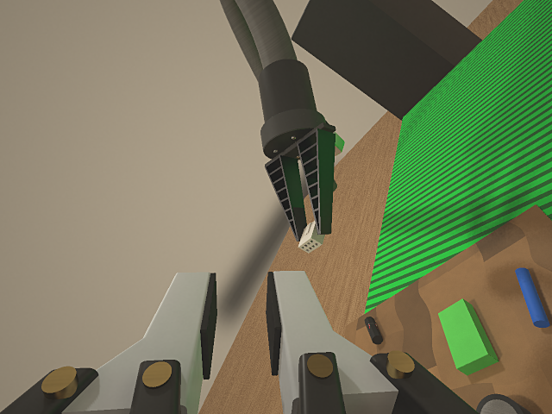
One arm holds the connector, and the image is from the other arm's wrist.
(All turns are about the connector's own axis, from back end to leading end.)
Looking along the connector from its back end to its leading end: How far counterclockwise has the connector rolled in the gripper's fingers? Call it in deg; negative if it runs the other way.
-13
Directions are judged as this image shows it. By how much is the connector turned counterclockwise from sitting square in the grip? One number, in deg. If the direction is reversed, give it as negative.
13
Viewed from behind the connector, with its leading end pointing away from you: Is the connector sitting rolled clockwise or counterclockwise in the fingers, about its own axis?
clockwise
